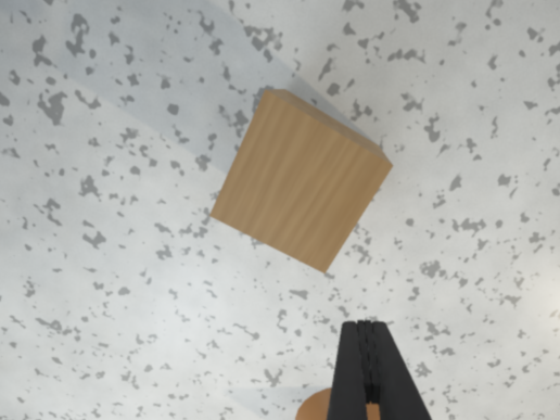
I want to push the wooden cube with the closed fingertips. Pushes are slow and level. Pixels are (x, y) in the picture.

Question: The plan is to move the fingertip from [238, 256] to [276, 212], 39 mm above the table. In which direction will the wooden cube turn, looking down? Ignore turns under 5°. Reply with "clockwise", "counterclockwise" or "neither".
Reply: neither
